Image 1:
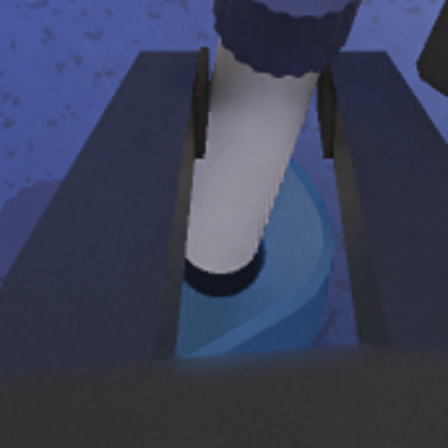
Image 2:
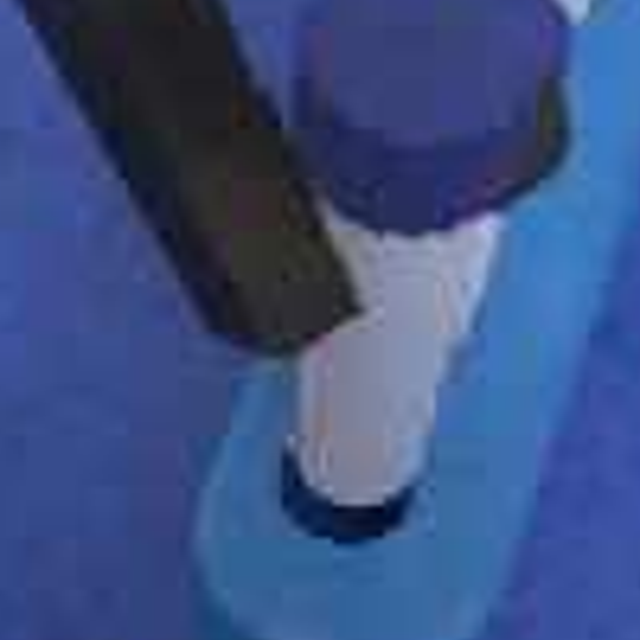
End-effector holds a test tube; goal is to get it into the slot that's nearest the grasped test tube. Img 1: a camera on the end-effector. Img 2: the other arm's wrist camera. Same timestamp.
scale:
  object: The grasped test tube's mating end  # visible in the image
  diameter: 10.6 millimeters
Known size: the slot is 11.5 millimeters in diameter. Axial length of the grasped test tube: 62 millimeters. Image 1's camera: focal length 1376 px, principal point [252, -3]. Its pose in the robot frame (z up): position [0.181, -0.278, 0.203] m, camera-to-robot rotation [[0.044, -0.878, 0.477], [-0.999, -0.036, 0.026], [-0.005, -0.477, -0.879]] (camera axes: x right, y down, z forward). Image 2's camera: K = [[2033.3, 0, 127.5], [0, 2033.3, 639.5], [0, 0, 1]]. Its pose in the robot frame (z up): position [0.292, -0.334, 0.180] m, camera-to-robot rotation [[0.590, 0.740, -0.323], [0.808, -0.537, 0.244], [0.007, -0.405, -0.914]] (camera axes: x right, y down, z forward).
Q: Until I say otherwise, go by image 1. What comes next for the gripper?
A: Swing the test tube's back end 8.6 degrees left and 4.2 degrees to the near side, pivoting on its bottom. Then push it straight in.
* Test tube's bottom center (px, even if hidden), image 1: [217, 236]
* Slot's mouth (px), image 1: [219, 253]
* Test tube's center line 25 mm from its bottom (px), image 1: [243, 146]
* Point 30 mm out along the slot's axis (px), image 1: [212, 168]
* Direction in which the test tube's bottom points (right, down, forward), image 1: [-0.14, 0.55, 0.83]
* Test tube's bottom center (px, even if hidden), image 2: [356, 448]
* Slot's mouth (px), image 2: [346, 481]
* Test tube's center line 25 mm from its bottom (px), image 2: [377, 324]
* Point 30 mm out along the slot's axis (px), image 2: [390, 279]
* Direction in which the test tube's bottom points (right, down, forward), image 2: [0.05, 0.26, 0.97]
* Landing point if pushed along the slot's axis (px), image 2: [349, 482]
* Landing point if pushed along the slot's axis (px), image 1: [218, 251]
